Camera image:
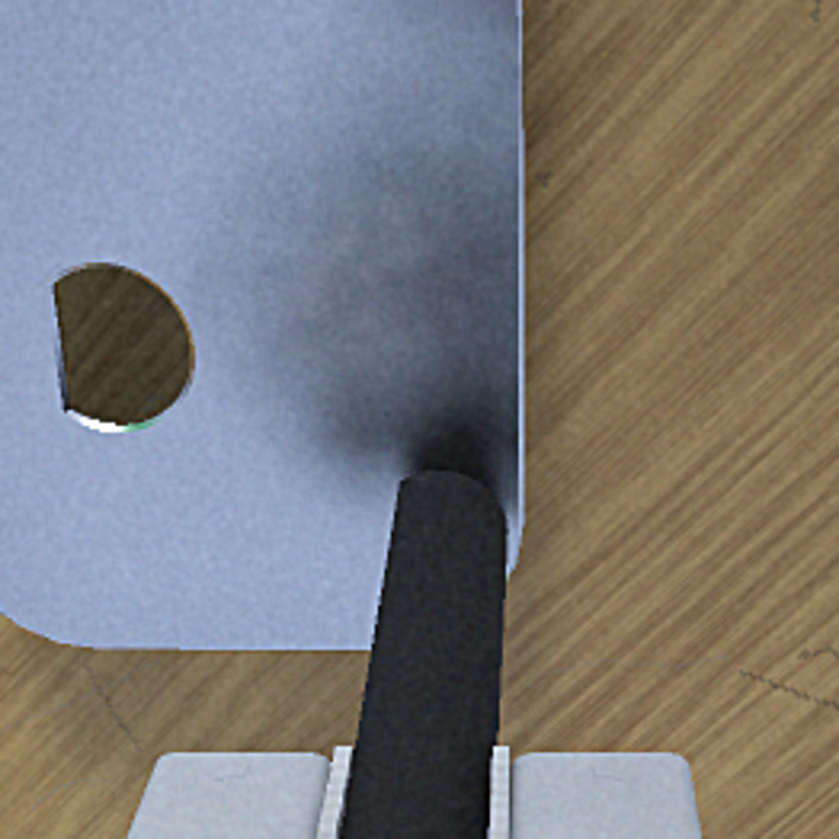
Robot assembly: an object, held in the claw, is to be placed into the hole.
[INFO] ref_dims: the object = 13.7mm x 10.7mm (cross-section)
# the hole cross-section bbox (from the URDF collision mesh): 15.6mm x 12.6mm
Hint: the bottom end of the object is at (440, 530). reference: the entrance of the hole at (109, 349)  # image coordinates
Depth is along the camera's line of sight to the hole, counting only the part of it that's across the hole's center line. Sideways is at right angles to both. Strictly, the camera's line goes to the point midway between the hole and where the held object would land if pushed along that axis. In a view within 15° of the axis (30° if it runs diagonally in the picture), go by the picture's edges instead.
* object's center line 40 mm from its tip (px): (411, 783)
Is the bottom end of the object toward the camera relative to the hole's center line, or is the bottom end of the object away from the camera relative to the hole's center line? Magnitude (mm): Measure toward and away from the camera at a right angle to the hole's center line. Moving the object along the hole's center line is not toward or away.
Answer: away, 0.6 mm
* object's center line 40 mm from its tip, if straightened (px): (411, 719)
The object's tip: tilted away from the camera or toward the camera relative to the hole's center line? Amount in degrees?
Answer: toward, 8°
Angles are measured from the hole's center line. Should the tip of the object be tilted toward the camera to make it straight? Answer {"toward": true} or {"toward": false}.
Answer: {"toward": false}
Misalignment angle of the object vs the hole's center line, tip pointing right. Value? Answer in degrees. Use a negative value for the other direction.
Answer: -4
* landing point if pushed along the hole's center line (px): (442, 522)
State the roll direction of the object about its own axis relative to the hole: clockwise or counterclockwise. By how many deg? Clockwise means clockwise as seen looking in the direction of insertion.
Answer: 0°
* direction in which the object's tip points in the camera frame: [0.01, -0.60, 0.80]
